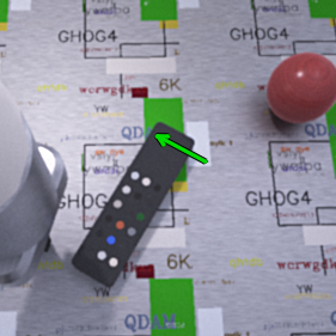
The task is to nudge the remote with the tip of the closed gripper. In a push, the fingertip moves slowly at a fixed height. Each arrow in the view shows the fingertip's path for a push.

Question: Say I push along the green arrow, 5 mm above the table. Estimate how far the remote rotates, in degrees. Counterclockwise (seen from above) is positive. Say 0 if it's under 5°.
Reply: 24
